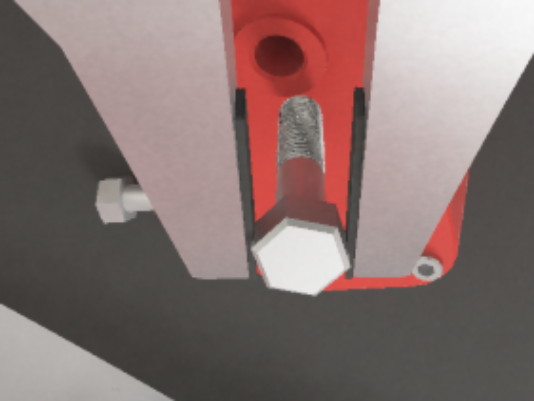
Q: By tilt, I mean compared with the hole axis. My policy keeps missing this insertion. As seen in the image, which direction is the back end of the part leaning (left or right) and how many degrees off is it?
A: Right, 8 degrees
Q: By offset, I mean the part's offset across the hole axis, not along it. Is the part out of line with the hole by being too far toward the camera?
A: No
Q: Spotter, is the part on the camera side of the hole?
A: No
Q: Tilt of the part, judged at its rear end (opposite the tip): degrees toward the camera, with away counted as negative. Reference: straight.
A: 12°
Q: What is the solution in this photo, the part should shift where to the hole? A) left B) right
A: A
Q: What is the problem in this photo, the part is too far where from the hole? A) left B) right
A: B
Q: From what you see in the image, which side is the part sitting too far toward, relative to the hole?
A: The right
